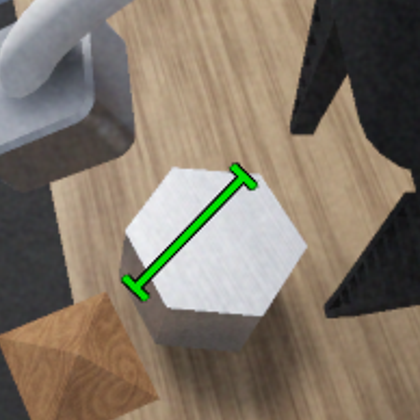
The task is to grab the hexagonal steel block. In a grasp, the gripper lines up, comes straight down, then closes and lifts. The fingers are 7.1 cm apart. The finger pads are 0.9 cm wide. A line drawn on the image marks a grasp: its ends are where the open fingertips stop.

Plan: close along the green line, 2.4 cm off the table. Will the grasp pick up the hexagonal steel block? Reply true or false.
false
